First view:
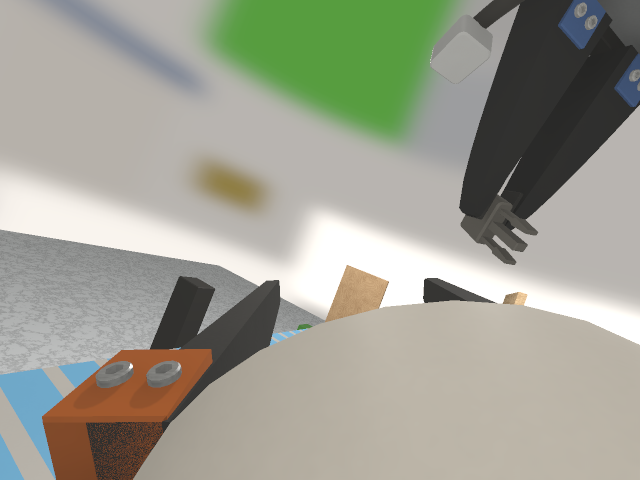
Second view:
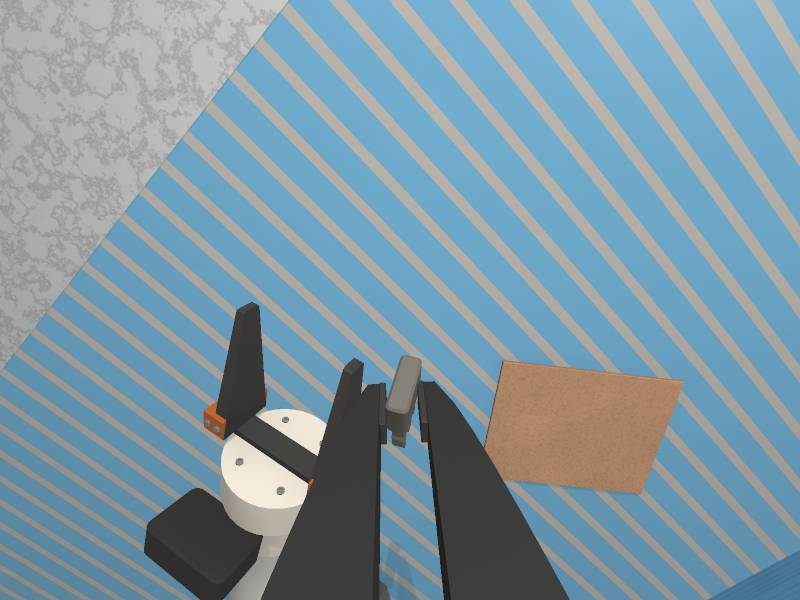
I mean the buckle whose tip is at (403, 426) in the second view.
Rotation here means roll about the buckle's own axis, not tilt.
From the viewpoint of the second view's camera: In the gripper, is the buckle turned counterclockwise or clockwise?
Clockwise

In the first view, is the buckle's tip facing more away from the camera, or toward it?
Toward

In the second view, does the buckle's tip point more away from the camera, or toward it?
Away
